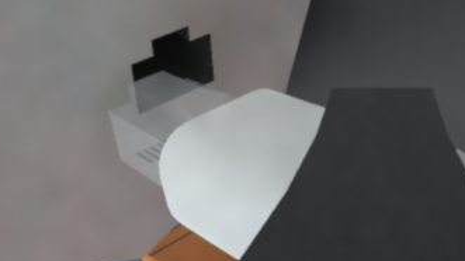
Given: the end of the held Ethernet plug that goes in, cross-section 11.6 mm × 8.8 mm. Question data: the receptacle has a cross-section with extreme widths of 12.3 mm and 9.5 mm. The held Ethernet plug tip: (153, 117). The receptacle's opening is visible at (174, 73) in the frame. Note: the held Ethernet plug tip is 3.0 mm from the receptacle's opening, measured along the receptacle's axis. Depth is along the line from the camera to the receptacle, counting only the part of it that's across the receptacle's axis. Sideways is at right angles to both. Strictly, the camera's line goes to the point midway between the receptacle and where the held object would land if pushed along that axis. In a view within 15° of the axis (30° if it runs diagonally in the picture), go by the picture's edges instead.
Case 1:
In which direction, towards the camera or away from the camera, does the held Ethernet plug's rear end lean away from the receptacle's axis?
towards

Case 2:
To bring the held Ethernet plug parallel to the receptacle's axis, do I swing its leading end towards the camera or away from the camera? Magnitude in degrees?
towards, 7°

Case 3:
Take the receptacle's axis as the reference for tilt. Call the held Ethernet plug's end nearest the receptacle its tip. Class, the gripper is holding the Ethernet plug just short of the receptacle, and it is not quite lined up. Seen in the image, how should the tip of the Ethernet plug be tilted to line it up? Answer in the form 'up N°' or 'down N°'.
up 6°

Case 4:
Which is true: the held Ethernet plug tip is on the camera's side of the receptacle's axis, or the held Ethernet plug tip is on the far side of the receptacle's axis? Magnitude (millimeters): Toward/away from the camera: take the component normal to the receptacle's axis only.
camera's side, 1 mm

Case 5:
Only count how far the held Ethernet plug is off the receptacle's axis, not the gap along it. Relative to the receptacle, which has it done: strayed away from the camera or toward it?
toward

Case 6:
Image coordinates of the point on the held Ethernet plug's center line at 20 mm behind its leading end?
(257, 169)

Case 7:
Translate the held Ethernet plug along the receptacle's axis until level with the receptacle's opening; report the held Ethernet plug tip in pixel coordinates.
(140, 107)
